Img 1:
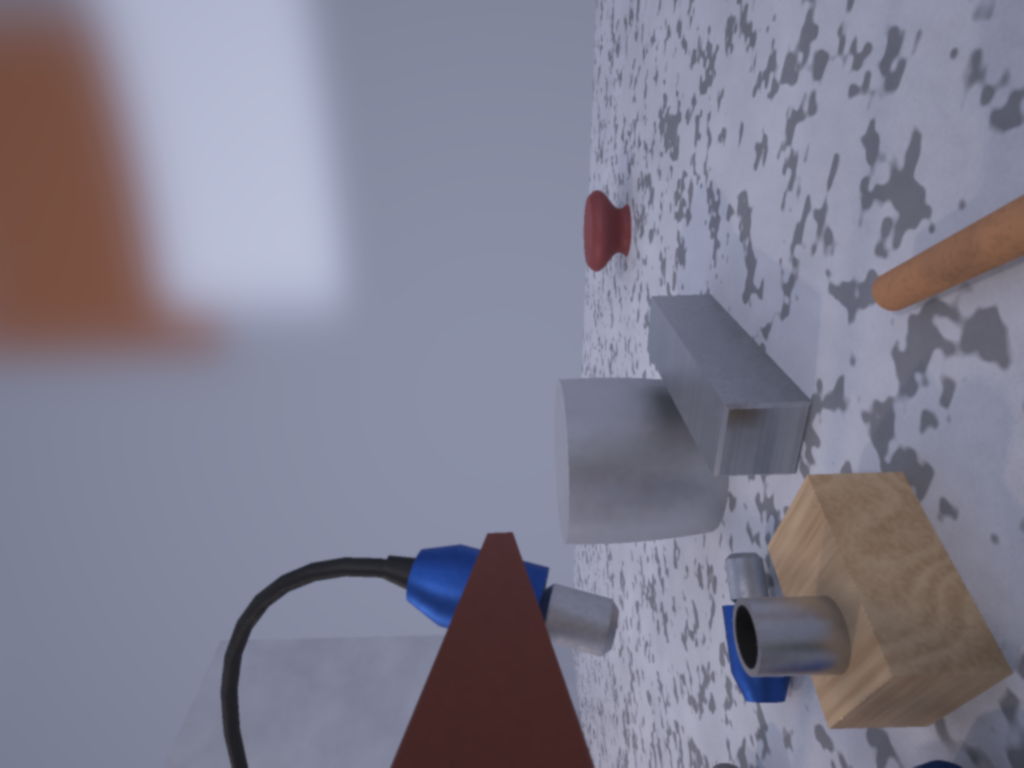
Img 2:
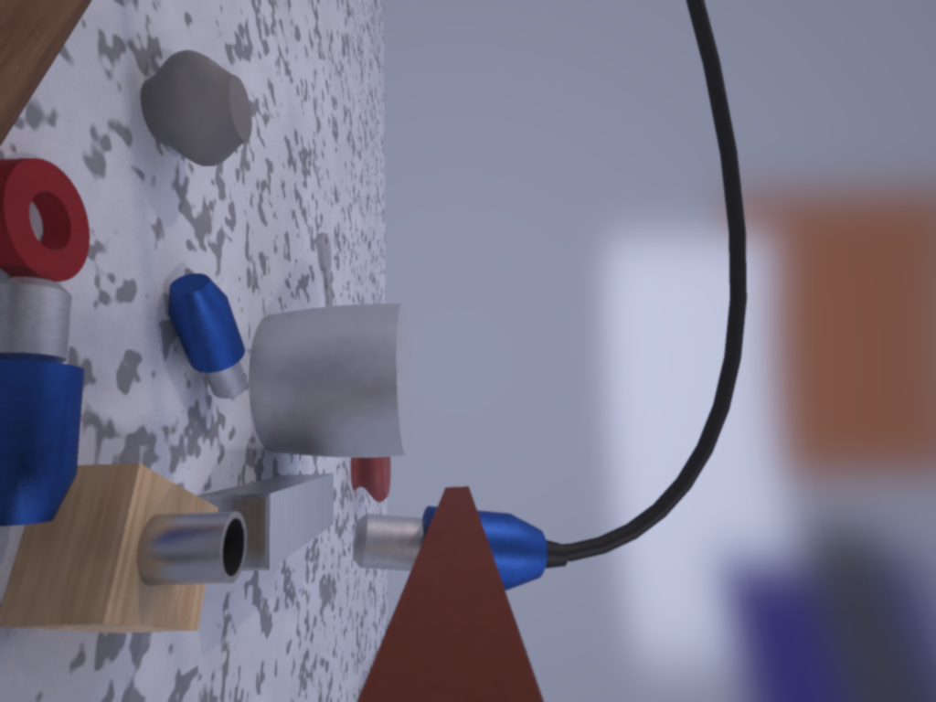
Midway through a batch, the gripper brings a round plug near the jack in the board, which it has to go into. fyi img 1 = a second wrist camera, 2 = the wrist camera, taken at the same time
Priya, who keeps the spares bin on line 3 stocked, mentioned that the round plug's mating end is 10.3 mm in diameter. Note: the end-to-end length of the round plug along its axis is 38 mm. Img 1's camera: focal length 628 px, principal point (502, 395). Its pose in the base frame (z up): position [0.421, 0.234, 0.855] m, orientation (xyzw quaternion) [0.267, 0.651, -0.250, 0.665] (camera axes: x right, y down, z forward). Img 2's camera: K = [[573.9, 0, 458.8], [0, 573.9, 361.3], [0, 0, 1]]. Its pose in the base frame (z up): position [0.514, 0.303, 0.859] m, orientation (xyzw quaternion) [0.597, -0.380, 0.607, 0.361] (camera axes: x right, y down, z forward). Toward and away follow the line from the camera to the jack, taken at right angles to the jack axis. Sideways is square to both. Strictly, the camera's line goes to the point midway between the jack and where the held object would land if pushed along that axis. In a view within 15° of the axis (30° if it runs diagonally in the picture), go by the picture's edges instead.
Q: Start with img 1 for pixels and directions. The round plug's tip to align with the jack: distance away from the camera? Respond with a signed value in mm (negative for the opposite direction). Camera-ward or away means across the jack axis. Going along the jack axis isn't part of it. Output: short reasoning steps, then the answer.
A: Img 1: tip at (614, 629), jack at (746, 636)
Img 2: tip at (355, 539), jack at (233, 546)
Let g be the gap along the axis, d the offset away from img 1's camera, and s the offset downward in img 1
s ≈ -1.7 mm
In img 1 it looks 22.3 mm out along the axis: 0.95 g + 0.32 d = 22.3
In img 2 it looks -0.7 mm across the axis (down is positive): -0.85 d - 0.52 s = -0.7
Solving: g = 22.8 mm, d = 1.9 mm
=> -1.9
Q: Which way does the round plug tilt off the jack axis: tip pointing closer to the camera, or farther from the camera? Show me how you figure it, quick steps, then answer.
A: If it were straight, the round plug would be seen about 82° from end-on
It's seen about 85° from end-on
Its back end leans 85 - 82 = 3° farther from the camera, so its tip points closer to the camera
=> Closer
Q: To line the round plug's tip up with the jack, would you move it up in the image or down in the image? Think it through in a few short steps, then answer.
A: Tip at (614, 629), jack at (746, 636)
Gap along the axis ≈ 22.9 mm
Pushed straight in, it lands at (741, 626)
Its miss has a component of 10.3 px up in the image
Scale that way ≈ 6.01 px/mm
Offset = 10.3 / 6.01 = 1.7 mm
=> Down
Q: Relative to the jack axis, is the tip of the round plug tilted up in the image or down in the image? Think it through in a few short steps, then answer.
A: Tip at (614, 629)
30 mm back along its center line: (457, 586)
If it were straight, that would be at (450, 633)
The difference has a component of 47.5 px up in the image
At about 5.67 px/mm, that's 47.5 / 5.67 = 8.4 mm
Its back end leans asin(8.4 / 30) = 16° that way, so its tip points down in the image
=> Down
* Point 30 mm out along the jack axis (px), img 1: (577, 640)
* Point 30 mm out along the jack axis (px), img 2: (389, 542)
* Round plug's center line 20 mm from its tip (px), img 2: (453, 547)
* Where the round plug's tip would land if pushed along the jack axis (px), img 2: (238, 543)
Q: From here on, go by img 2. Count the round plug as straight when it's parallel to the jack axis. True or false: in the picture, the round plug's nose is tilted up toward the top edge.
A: True
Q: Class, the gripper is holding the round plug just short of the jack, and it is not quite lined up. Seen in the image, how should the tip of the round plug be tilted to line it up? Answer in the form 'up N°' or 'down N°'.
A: down 6°
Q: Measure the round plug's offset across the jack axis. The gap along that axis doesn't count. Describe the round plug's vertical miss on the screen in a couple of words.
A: Too far up
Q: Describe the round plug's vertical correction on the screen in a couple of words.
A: Move it down
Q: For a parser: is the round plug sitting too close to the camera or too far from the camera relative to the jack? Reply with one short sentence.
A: It is too far from the camera.
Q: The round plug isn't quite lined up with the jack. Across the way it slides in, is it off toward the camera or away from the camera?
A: away
